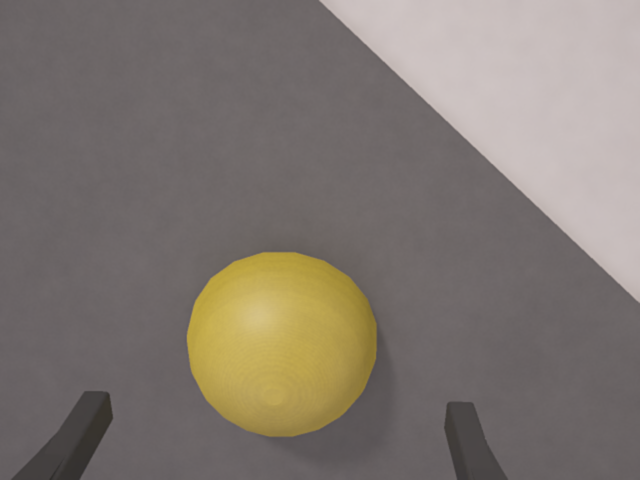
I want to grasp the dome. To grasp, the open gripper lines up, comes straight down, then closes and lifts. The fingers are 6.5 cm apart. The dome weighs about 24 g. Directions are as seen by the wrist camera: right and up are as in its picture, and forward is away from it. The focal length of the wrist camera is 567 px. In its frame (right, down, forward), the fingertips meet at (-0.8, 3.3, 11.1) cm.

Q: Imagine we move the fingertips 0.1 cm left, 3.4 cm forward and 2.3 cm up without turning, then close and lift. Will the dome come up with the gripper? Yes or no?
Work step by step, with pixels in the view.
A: Open fingertips: (157, 278) and (412, 284)
Their height above the table: 1.1 cm
Way in: clear.
The fingers overlap it by 0.6 cm from their tips.
They meet a corner or a slope.
That's too steep for friction to hold.
Answer: No
